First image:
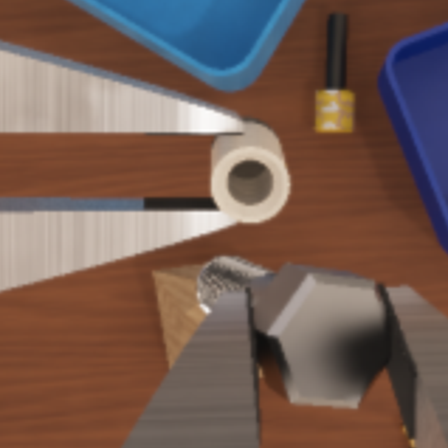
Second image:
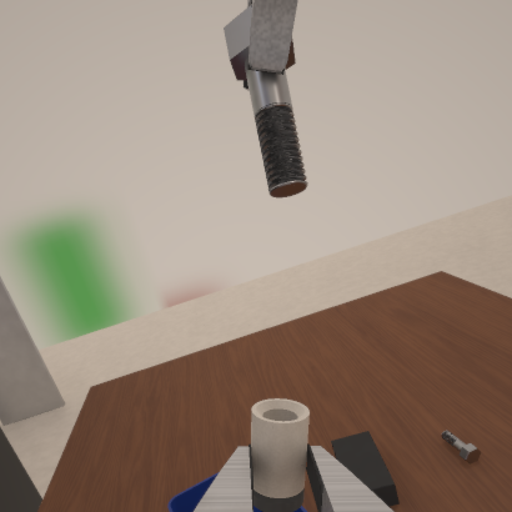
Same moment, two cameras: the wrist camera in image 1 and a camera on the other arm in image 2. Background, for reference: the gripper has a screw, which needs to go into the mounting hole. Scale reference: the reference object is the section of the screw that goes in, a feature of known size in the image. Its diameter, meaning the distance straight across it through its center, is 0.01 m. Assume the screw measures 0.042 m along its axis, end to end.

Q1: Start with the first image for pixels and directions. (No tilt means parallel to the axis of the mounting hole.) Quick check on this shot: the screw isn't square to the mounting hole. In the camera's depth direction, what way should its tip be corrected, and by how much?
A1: Toward the camera, 10°
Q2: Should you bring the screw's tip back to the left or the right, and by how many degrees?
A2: The right, 19°
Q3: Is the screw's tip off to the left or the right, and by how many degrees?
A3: The left, 19°
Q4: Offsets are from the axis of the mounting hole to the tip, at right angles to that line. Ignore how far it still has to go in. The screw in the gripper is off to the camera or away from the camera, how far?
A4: To the camera, 2.0 mm.
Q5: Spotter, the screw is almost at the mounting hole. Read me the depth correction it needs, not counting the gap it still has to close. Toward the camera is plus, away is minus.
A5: -2.0 mm
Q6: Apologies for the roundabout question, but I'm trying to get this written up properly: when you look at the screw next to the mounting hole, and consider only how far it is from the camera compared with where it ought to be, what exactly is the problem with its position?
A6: It's too close to the camera
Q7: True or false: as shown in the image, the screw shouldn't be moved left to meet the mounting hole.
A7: True
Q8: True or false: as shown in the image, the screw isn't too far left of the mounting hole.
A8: False
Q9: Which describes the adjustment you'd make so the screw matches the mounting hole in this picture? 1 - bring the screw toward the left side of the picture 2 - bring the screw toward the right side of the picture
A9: 2
